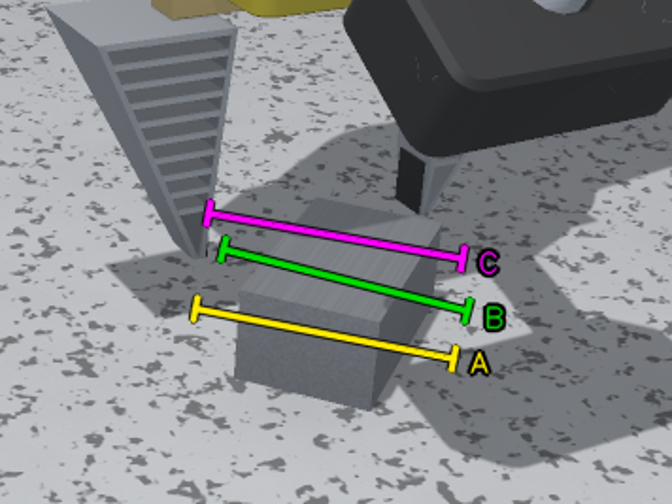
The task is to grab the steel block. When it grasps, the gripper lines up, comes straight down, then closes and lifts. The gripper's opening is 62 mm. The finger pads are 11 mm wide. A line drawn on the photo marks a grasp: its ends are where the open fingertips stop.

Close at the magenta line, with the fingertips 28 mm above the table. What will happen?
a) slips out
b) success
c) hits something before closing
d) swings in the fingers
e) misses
e
